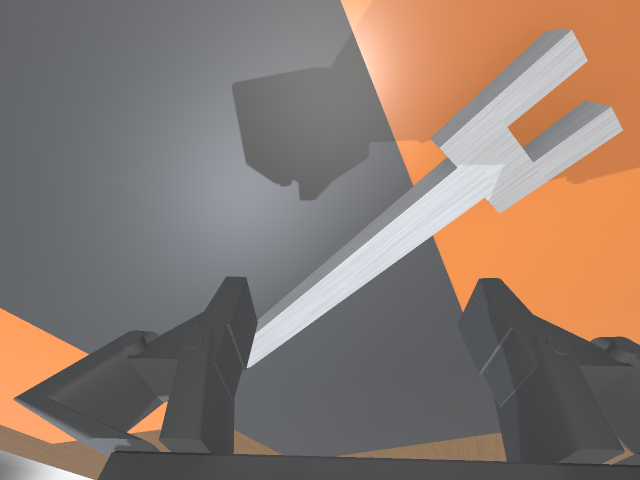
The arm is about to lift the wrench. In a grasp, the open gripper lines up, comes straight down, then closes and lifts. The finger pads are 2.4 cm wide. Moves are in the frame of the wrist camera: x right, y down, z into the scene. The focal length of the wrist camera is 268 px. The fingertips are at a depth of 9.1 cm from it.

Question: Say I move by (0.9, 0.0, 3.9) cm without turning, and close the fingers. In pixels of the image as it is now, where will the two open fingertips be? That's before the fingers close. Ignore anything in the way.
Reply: (292, 283) and (441, 284)

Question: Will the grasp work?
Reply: No

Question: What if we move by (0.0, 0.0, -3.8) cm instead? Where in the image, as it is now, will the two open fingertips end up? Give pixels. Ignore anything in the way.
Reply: (205, 344) and (574, 349)

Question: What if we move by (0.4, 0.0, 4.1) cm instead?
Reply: (280, 281) and (427, 282)

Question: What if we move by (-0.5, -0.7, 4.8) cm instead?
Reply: (265, 267) and (405, 267)

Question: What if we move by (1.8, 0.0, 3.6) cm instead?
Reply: (308, 283) and (461, 285)
